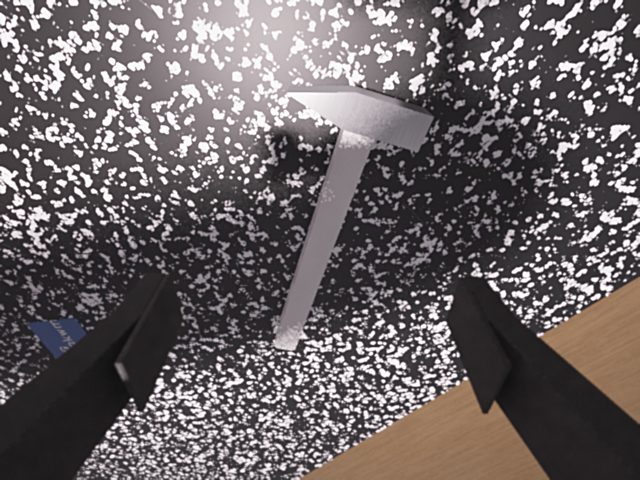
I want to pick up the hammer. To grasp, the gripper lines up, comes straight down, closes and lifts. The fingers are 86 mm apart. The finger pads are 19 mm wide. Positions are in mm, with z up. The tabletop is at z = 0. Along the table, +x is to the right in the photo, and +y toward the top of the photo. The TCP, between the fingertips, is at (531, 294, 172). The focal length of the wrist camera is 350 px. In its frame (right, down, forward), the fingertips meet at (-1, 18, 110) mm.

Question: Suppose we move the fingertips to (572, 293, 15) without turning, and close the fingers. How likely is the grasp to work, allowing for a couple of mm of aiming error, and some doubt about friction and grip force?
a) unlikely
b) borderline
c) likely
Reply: c

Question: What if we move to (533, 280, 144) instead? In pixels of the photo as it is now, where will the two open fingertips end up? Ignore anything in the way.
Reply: (213, 274) and (426, 276)
